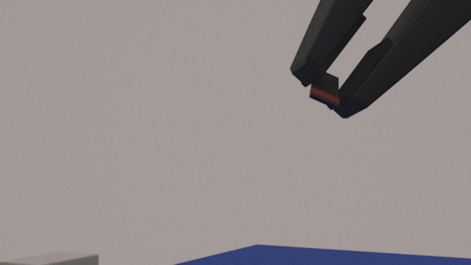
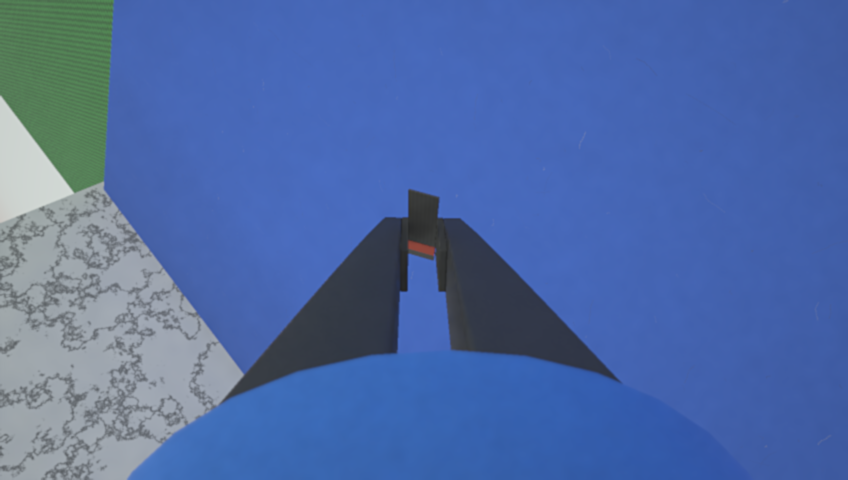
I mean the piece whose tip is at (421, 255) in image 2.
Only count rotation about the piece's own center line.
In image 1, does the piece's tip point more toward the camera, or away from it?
Toward
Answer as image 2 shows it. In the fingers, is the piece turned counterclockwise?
No
